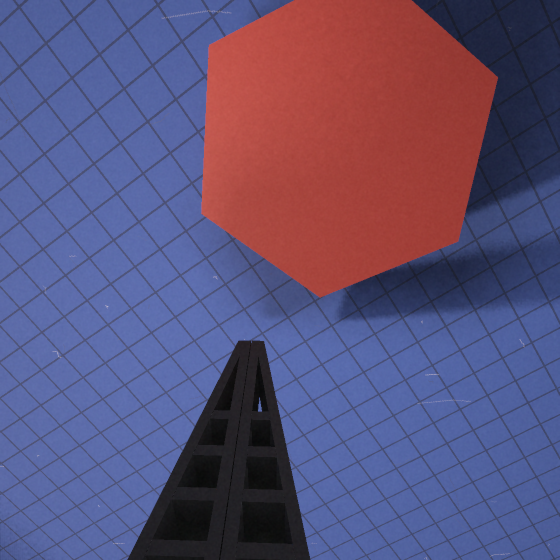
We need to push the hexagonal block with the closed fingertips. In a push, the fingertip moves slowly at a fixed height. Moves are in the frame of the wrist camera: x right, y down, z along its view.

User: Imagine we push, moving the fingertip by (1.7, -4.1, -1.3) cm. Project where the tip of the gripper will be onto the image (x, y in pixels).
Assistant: (312, 212)

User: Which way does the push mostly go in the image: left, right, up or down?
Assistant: up

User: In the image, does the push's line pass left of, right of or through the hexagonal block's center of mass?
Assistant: Through it

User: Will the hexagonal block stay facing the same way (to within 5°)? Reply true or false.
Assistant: true

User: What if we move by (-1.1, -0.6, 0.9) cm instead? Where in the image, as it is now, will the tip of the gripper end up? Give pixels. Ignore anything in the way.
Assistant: (218, 335)
